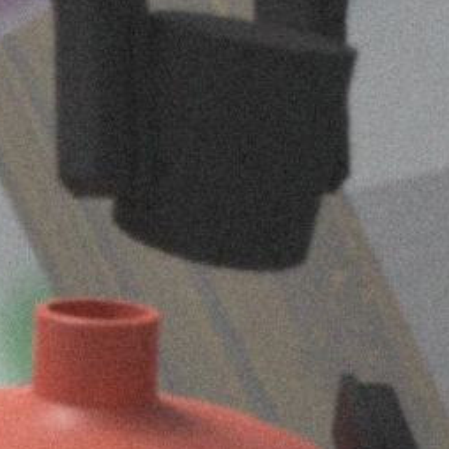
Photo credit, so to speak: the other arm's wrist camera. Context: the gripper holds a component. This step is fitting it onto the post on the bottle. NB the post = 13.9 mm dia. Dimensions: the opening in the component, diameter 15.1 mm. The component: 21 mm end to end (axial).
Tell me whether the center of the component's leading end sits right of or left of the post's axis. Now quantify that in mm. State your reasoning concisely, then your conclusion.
Leading end at (207,233), post at (97,309)
Gap along the axis ≈ 10.1 mm
Pushed straight on, it lands at (202,333)
Its miss has a component of 105.8 px right
Scale that way ≈ 9.53 px/mm
Offset = 105.8 / 9.53 = 11.1 mm
=> right, 11.1 mm
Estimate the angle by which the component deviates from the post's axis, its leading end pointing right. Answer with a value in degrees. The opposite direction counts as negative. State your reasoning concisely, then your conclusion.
Leading end at (207,233)
20 mm back along its center line: (251,37)
If it were straight, that would be at (218,33)
The difference has a component of 30.2 px right
At about 10.47 px/mm, that's 30.2 / 10.47 = 2.9 mm
Its back end leans asin(2.9 / 20) = 8° that way, so its leading end points left
=> -8
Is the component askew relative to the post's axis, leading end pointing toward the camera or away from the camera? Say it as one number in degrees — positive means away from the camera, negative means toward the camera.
11
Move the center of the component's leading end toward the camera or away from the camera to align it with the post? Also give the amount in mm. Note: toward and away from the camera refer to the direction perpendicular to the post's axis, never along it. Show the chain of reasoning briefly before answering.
Leading end at (207,233), post at (97,309)
Gap along the axis ≈ 10.1 mm
Pushed straight on, it lands at (202,333)
Its miss has a component of 16.9 px toward the camera
Scale that way ≈ 1.91 px/mm
Offset = 16.9 / 1.91 = 8.8 mm
=> away, 8.8 mm
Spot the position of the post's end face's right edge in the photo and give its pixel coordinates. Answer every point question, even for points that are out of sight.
(160,313)
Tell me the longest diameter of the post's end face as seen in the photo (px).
126 px
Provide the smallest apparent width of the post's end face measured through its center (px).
24 px
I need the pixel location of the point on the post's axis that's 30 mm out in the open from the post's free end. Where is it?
(110,37)
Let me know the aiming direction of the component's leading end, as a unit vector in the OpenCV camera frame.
[-0.16, 0.95, 0.27]
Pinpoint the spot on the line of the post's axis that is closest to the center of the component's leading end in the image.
(101,218)
